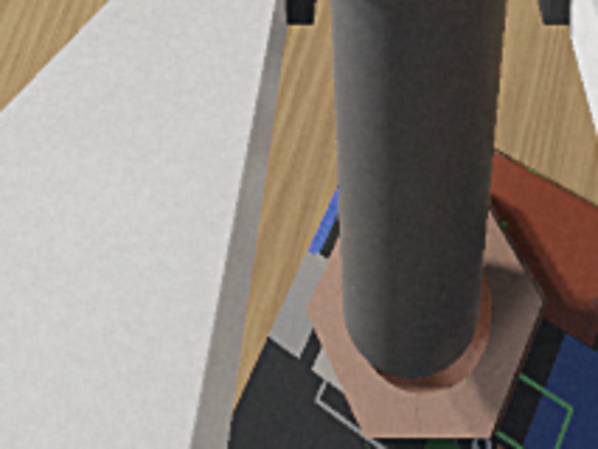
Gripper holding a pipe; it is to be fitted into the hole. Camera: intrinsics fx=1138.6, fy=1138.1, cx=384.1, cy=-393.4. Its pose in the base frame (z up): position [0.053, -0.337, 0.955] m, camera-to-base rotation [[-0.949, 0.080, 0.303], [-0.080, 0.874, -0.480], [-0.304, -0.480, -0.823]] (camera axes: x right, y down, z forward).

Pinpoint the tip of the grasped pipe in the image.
[410, 302]
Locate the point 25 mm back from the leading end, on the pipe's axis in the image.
[413, 201]
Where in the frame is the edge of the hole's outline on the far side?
[352, 312]
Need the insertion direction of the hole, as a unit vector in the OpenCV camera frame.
[0.30, 0.48, 0.82]
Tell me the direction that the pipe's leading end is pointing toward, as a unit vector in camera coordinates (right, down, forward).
[0.00, 0.84, 0.54]
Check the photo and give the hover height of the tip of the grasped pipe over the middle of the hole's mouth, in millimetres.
8
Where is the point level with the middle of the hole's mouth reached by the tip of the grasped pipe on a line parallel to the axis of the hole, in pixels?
[425, 301]
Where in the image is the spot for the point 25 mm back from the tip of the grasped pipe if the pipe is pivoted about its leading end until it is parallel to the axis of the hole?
[351, 307]
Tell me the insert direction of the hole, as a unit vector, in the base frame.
[0.00, 0.00, -1.00]
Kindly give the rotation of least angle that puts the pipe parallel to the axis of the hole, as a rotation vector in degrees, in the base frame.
[-29, 14, 0]
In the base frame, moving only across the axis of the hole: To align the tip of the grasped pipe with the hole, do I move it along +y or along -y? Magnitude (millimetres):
1 mm +y
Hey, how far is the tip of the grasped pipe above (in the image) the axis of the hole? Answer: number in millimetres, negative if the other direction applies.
1
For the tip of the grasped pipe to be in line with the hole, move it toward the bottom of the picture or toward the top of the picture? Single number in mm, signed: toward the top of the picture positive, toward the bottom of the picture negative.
-1
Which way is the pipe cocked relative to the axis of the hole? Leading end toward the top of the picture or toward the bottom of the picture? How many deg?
25° down
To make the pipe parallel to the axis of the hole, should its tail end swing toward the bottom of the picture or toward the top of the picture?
Down
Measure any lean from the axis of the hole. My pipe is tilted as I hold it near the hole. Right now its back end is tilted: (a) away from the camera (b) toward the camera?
b
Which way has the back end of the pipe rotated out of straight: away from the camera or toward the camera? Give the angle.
Toward the camera, 20°
